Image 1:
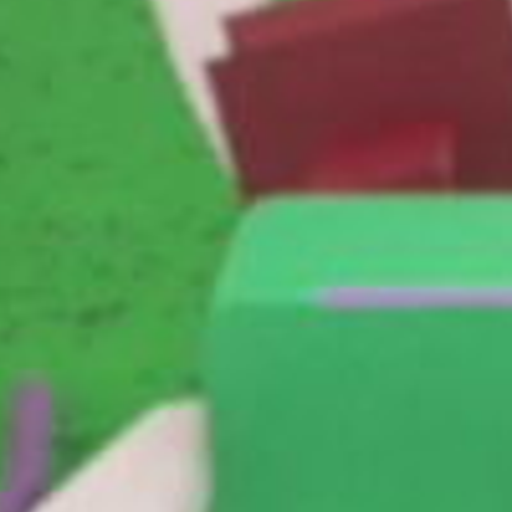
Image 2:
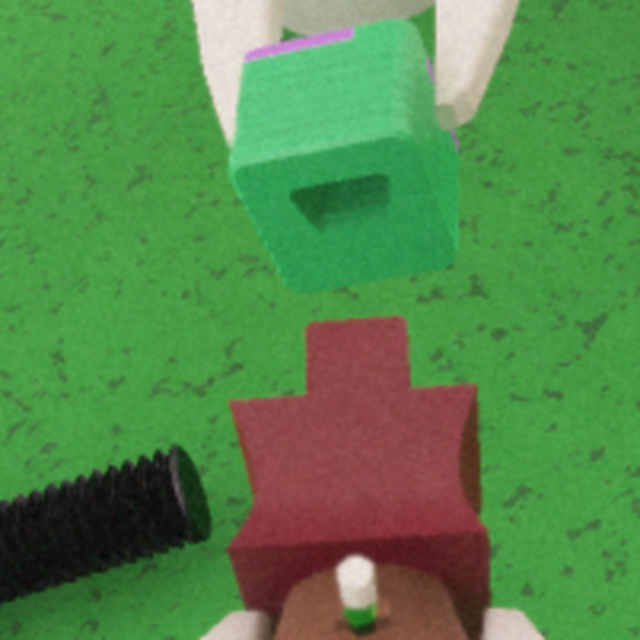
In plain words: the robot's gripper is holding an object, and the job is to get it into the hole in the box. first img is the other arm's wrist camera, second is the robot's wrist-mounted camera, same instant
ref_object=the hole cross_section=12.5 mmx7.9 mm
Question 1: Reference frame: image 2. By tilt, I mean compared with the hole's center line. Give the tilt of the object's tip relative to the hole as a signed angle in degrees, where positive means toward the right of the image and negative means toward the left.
-4.3°

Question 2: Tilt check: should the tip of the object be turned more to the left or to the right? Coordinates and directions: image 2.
right

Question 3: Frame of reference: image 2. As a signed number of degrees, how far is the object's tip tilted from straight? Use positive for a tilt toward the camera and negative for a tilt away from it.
+2.7°

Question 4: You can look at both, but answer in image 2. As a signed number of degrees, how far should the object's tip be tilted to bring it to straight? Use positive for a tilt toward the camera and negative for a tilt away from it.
-2.7°

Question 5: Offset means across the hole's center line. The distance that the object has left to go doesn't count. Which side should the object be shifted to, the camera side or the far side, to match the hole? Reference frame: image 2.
The far side, 0.7 mm.

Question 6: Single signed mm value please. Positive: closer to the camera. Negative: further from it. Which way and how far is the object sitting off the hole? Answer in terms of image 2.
0.7

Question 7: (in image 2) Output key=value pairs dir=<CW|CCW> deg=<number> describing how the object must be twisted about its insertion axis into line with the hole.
dir=CCW deg=13.0

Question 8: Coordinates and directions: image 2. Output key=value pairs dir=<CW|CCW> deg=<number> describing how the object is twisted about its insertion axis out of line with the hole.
dir=CW deg=13.0

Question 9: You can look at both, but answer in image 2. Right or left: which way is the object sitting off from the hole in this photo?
right

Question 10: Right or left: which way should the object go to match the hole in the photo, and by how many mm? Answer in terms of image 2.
Left, 2.4 mm
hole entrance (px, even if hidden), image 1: (397, 326)
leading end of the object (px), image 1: (386, 224)
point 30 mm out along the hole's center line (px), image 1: (425, 182)
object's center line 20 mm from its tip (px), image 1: (392, 156)
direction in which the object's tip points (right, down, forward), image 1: [0.00, 0.31, -0.95]
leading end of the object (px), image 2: (358, 336)
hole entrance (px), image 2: (345, 204)
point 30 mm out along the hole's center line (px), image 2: (332, 401)
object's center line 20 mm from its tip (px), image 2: (363, 485)
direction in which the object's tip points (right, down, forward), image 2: [-0.04, -0.86, 0.50]
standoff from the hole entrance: 21.0 mm
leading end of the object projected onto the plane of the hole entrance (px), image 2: (365, 201)
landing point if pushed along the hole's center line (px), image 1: (363, 329)
